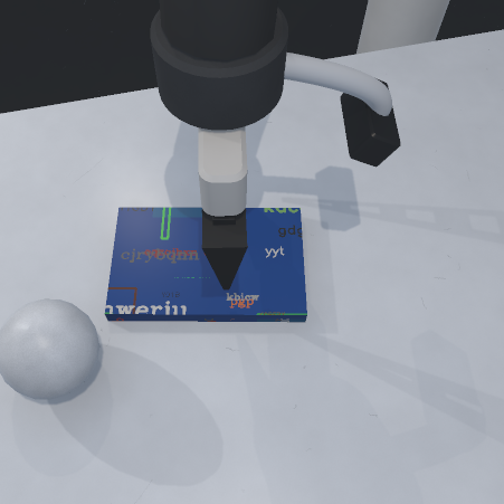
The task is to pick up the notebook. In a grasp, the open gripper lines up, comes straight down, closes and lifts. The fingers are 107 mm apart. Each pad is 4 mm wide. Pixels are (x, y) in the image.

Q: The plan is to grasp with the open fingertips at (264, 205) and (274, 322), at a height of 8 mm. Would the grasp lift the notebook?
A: Yes
